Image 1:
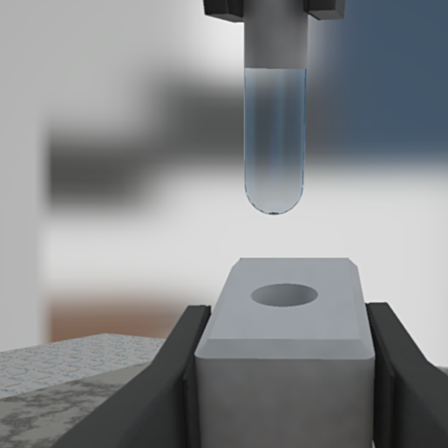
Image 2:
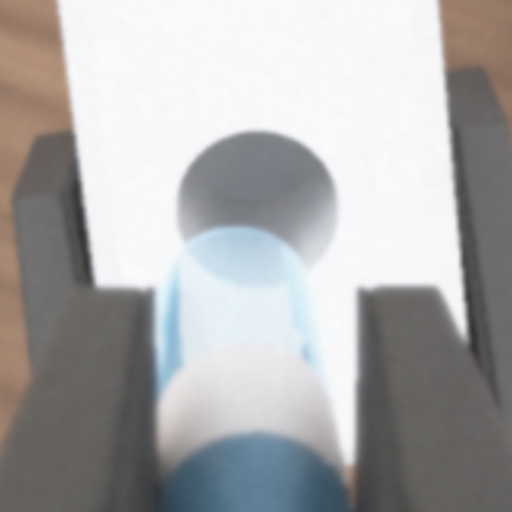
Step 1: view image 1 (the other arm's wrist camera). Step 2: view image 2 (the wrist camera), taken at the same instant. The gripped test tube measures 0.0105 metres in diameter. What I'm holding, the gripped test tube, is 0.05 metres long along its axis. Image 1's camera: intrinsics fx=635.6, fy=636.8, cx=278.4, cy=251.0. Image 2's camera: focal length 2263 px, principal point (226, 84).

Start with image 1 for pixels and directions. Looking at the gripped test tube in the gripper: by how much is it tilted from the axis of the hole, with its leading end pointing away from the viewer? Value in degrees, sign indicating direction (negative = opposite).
1
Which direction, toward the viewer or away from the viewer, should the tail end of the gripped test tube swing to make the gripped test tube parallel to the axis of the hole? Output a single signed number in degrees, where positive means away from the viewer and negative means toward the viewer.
1
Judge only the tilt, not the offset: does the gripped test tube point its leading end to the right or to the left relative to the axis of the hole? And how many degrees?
2 deg left
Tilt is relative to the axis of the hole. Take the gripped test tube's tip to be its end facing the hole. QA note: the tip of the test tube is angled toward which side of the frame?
Left
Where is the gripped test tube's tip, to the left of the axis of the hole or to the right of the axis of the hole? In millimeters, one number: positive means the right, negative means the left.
-2
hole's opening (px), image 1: (284, 294)
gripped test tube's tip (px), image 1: (273, 213)
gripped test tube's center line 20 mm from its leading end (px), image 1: (274, 98)
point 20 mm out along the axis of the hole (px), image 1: (282, 187)
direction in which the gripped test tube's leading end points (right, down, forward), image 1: [-0.01, 0.95, 0.30]
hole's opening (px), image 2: (257, 209)
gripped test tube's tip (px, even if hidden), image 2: (234, 279)
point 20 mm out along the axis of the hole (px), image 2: (257, 300)
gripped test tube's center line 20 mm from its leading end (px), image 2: (243, 393)
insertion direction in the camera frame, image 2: [0.01, -0.25, 0.97]
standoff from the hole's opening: 15 mm
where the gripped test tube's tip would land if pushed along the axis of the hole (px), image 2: (236, 211)
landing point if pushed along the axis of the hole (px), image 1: (275, 294)
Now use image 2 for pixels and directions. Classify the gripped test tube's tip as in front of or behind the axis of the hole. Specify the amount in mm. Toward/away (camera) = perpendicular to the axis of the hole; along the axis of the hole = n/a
0 mm
